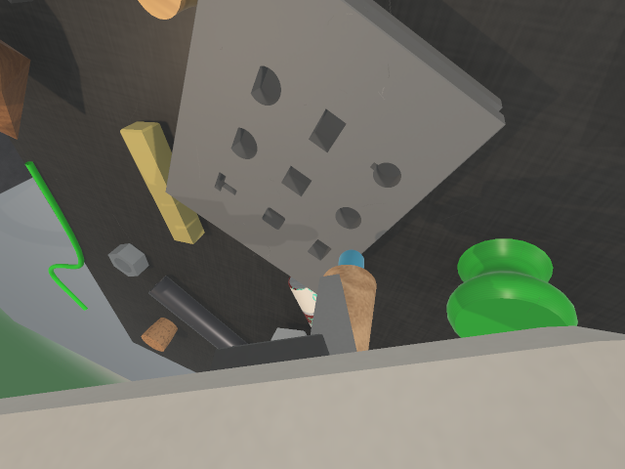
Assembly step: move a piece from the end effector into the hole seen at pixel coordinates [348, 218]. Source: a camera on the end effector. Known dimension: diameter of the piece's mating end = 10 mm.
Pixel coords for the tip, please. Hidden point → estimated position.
[351, 257]
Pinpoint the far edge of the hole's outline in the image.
[344, 227]
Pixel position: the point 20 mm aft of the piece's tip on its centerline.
[347, 295]
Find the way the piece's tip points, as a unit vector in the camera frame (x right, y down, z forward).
[0.17, -0.60, 0.78]
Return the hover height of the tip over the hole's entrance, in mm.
14.3 mm
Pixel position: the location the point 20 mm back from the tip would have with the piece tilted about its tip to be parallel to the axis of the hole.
[336, 295]
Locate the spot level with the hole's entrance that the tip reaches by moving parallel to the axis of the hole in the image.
[361, 235]
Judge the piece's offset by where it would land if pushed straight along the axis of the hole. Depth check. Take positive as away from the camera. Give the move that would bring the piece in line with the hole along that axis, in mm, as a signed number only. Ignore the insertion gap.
-6.0
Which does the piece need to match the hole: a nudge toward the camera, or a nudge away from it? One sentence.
It needs a nudge toward the camera.
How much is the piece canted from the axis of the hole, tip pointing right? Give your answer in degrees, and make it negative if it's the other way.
-10
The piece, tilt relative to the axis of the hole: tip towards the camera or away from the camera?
Away
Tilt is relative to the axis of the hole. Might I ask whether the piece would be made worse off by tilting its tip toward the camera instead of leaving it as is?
No
